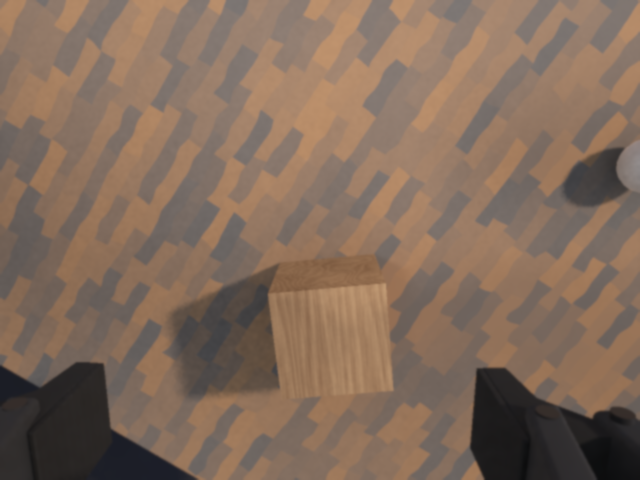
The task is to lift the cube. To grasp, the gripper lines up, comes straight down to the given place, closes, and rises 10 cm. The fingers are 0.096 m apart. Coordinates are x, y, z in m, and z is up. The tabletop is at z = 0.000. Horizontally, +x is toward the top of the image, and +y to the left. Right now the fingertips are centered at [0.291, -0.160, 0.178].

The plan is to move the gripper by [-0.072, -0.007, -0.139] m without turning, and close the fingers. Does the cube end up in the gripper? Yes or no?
Yes

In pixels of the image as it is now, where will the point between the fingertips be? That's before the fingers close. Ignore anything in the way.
[323, 381]

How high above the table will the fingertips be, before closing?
0.039 m
